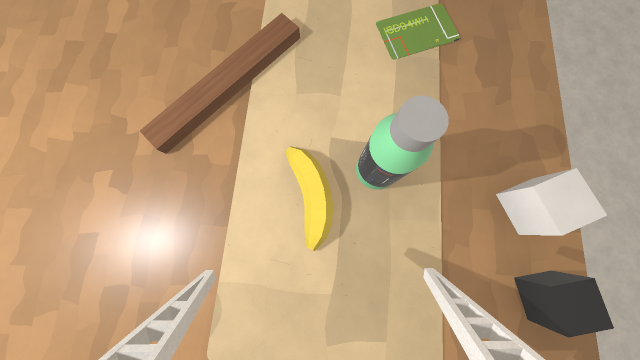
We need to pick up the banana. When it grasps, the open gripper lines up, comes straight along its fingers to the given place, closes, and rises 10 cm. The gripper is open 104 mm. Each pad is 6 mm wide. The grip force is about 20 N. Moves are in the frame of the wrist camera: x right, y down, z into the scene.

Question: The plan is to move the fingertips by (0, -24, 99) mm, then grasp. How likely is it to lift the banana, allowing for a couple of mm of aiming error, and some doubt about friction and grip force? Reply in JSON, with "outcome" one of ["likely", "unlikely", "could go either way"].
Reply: {"outcome": "could go either way"}

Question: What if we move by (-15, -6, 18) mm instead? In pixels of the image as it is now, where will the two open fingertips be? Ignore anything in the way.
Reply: (201, 251) and (383, 249)

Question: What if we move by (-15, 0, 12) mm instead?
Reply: (198, 265) and (387, 263)

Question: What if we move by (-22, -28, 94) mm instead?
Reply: (236, 201) and (353, 200)

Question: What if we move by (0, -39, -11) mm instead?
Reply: (204, 197) and (434, 195)
